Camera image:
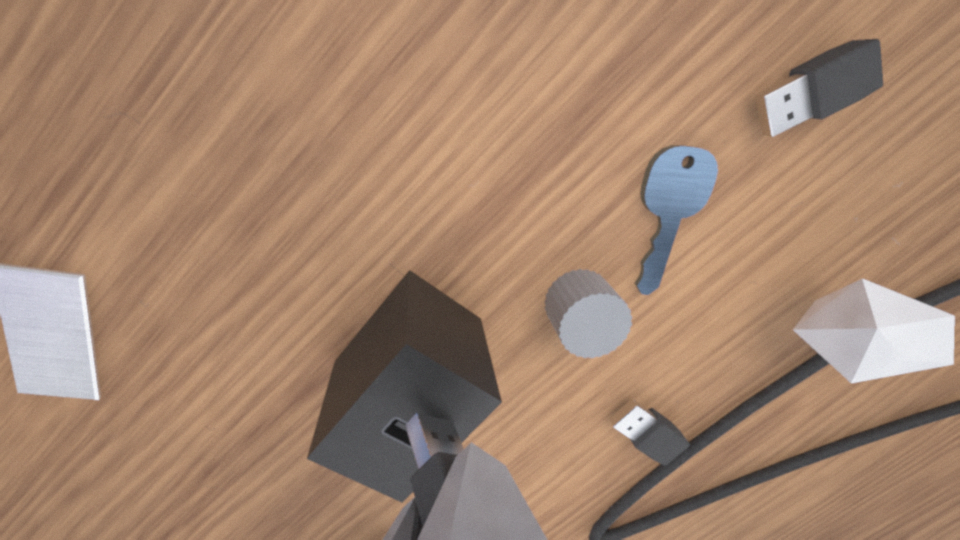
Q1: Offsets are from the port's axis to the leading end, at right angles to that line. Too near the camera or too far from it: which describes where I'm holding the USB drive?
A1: Too near the camera.
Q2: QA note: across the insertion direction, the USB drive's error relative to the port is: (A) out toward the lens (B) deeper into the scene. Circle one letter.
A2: A
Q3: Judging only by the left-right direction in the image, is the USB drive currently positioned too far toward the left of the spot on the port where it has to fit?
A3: No
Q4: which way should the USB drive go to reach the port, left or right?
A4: left
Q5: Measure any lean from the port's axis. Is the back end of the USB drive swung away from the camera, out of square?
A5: Yes
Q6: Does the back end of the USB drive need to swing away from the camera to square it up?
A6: No
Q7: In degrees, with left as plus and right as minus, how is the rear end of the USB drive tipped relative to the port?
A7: -16°
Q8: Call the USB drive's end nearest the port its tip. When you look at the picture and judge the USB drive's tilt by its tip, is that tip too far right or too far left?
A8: The tip is too far left.
